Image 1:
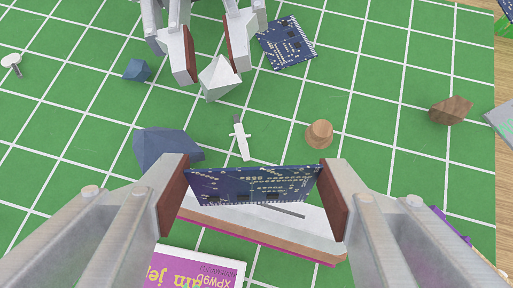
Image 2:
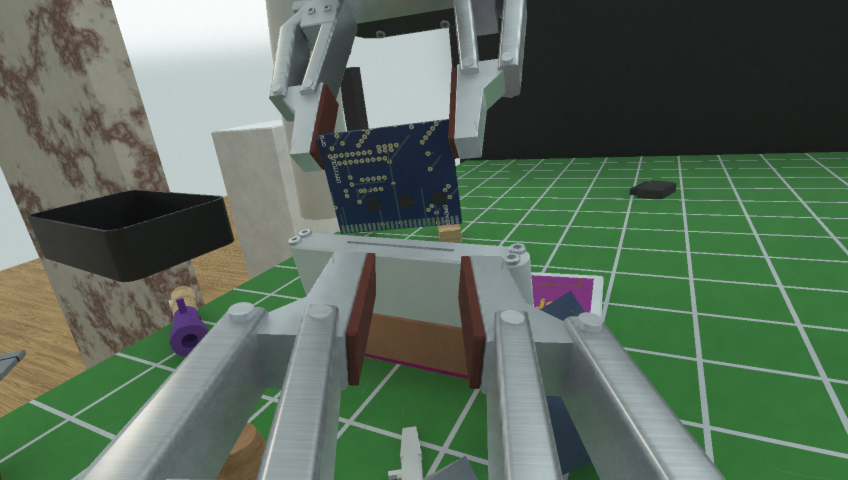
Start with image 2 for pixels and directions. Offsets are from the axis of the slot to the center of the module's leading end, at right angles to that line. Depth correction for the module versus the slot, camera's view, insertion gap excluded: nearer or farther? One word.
nearer
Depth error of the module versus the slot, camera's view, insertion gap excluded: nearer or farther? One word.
farther
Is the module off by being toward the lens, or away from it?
Away from the lens, 1.4 mm.
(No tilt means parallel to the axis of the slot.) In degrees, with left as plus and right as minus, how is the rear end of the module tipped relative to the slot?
-2°
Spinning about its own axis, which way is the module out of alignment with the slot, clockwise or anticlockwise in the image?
It's out anticlockwise.
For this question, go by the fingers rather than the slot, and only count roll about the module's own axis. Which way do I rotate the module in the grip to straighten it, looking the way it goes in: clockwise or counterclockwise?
clockwise
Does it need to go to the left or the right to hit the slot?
left
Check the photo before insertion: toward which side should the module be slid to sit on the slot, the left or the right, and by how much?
The left, 3.0 mm
